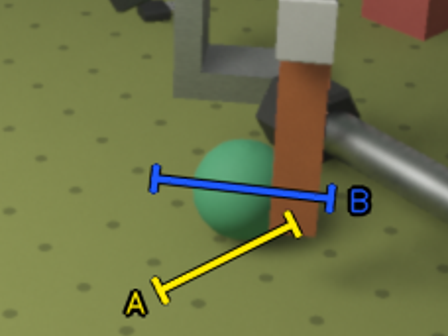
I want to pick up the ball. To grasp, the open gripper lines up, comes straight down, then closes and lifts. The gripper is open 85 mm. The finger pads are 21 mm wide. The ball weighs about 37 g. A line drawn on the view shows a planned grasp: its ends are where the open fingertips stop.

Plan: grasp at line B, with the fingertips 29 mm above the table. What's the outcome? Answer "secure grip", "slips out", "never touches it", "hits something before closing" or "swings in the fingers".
secure grip
